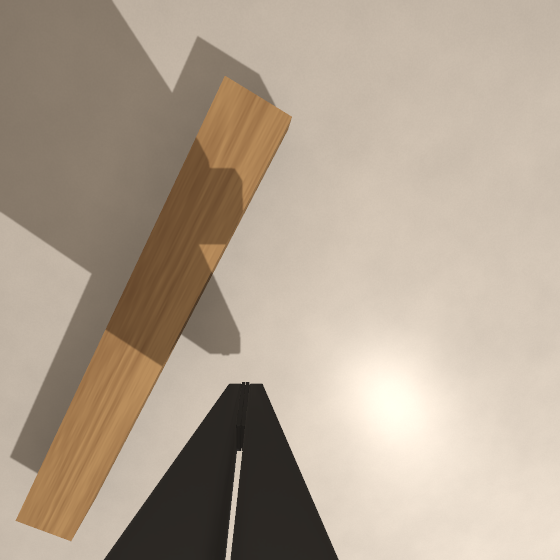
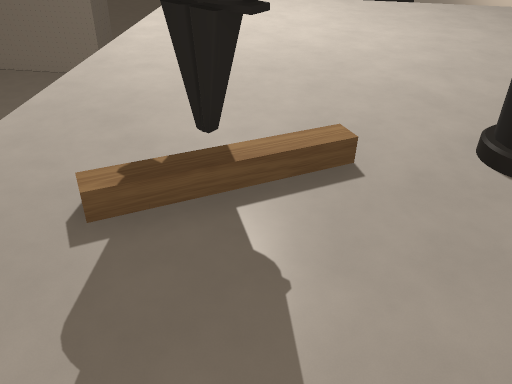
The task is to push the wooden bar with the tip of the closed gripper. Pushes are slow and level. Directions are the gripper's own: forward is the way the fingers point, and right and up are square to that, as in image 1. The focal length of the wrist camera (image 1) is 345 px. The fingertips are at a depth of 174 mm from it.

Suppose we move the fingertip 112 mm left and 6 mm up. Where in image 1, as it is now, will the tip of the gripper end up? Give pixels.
[16, 384]

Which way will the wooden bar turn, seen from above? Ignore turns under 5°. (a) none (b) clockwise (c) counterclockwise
b
